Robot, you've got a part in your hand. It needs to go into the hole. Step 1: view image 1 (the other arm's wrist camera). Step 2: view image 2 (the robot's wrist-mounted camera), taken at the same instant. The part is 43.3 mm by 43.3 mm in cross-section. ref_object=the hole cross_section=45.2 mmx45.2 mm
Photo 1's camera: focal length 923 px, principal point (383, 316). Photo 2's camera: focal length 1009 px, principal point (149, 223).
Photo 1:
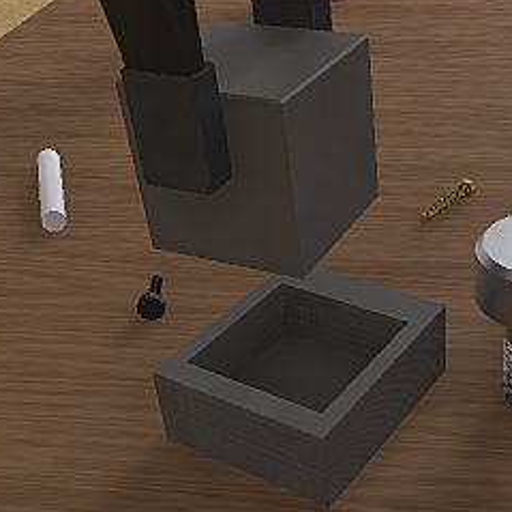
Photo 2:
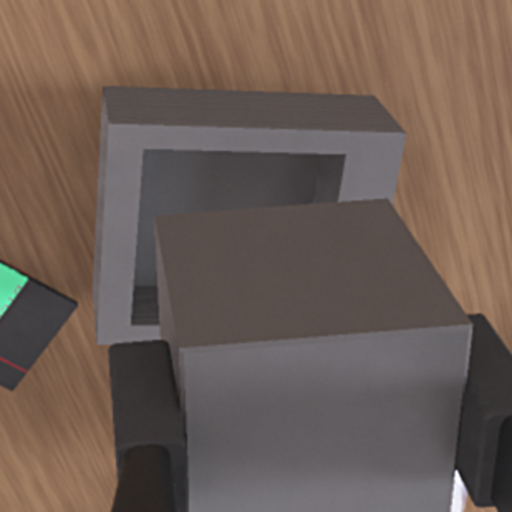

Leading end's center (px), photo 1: (269, 223)
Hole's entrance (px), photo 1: (299, 341)
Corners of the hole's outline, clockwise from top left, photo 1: (186, 362), (281, 283), (408, 322), (321, 413)
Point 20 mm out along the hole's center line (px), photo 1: (293, 282)
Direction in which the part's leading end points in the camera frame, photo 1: [0.05, 0.81, 0.58]
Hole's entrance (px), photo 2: (234, 242)
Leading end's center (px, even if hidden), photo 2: (270, 305)
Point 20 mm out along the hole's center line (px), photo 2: (250, 287)
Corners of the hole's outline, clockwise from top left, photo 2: (143, 148), (346, 154), (316, 326), (130, 325)
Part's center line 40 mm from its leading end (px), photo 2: (316, 436)
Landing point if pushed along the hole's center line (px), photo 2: (237, 220)
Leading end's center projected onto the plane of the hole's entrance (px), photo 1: (283, 336)

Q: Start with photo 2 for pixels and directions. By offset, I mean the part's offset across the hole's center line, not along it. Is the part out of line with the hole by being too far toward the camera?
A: Yes

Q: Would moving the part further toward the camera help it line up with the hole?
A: No

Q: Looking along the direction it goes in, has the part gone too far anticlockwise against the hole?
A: Yes

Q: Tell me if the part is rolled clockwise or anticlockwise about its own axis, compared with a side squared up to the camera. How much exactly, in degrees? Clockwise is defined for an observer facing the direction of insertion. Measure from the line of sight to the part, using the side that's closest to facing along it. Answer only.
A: Clockwise, 17°

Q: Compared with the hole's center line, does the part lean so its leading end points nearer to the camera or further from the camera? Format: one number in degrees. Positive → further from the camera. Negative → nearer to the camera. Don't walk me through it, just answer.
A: 1
